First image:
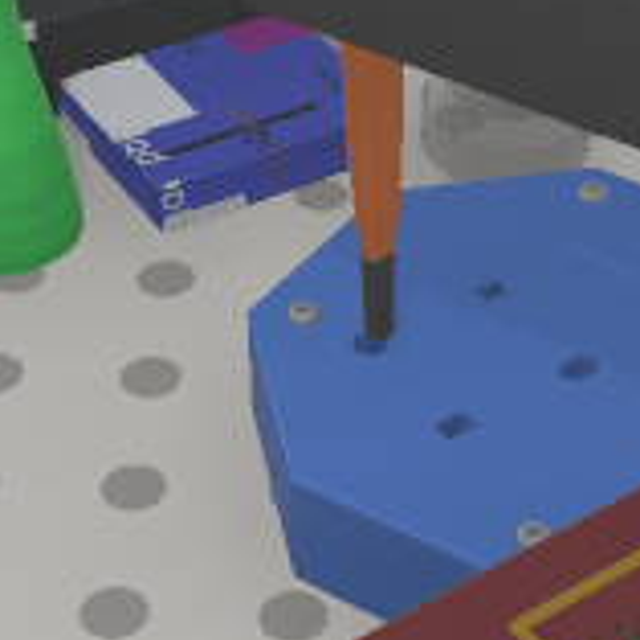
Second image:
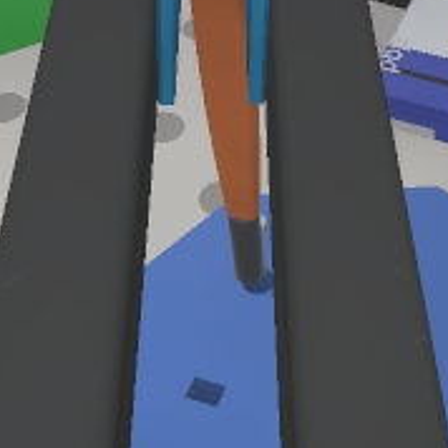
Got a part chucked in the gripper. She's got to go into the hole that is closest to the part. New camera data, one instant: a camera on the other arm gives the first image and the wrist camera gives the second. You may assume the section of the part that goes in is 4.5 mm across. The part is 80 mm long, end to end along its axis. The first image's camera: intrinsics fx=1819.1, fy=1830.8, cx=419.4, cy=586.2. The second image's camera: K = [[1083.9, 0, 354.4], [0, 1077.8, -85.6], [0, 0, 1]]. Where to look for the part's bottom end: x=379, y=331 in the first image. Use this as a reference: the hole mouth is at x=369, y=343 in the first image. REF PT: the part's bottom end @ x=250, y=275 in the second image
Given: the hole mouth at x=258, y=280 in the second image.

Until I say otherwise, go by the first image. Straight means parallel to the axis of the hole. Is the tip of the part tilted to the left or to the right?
The tip is tilted to the right.

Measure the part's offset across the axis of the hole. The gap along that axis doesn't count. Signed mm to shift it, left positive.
1 mm

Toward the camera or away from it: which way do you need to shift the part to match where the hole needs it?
Away

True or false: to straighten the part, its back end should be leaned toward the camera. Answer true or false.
false

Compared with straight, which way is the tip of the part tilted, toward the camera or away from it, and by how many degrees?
Away from the camera, 3°

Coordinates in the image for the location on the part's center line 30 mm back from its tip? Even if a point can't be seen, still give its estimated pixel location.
x=374, y=140

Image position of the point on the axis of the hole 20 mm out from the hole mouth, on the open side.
x=371, y=218

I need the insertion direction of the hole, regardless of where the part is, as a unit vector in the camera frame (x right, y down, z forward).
[-0.03, 0.68, 0.73]

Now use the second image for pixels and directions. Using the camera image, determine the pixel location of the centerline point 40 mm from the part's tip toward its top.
x=227, y=62

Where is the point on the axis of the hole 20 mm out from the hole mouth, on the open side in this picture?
x=257, y=184

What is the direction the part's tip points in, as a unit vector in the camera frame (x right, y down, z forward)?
[0.02, 0.85, 0.53]

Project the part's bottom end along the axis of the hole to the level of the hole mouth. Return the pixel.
x=250, y=293

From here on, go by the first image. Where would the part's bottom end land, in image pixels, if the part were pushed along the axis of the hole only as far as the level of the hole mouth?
x=379, y=354

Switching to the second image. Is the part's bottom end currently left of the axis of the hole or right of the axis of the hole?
left

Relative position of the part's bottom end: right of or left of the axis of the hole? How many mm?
left, 1 mm
